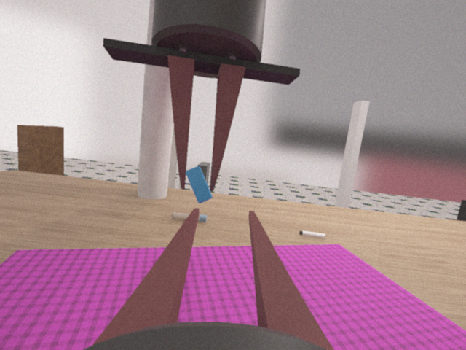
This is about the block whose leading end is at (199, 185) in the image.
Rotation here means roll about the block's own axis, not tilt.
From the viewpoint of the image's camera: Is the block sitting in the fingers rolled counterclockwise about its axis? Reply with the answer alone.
yes

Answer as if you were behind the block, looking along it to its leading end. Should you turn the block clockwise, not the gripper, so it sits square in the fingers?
no
